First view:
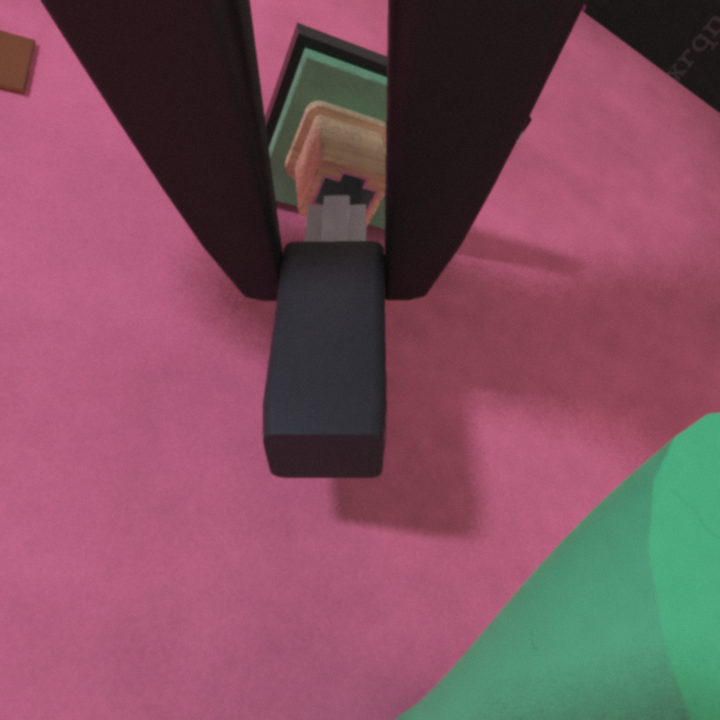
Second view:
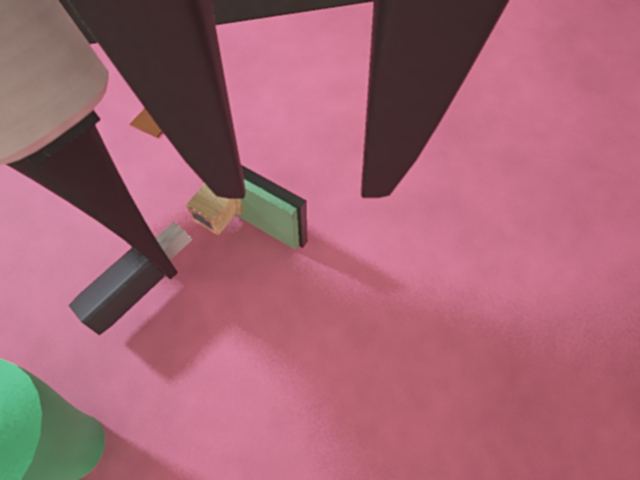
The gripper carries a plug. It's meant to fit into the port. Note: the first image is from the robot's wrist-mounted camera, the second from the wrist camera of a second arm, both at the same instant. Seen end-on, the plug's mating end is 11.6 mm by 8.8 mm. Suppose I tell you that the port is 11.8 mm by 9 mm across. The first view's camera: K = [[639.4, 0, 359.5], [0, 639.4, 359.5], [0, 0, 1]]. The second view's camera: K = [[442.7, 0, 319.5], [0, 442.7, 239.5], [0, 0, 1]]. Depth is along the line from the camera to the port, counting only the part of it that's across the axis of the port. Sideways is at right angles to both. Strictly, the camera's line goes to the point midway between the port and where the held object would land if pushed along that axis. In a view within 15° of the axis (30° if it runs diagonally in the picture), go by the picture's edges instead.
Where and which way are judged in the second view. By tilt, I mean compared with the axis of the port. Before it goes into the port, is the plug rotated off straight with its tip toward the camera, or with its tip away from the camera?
It's rotated with its tip toward the camera.

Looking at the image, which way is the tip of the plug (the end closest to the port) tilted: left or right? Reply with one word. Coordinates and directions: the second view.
right

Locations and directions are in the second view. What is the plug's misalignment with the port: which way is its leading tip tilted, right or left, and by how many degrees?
Right, 7 degrees

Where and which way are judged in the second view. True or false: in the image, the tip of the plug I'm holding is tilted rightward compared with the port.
True

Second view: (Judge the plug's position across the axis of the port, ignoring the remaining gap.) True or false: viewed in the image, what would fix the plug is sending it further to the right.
True
